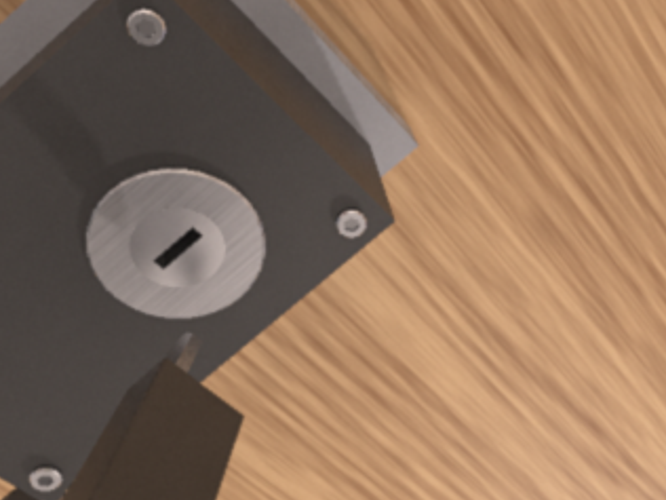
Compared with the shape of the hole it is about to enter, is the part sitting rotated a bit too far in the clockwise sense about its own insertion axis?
No
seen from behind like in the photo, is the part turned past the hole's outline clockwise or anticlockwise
anticlockwise
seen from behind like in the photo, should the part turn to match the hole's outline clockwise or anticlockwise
clockwise
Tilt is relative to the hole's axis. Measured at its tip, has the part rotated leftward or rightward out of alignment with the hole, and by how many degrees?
Rightward, 13°
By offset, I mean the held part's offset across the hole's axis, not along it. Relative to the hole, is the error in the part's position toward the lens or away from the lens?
Away from the lens
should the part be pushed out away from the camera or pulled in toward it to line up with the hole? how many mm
pulled in toward the camera, 11.2 mm
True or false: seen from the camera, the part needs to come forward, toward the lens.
True
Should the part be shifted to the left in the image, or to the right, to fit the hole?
It should be shifted to the left.
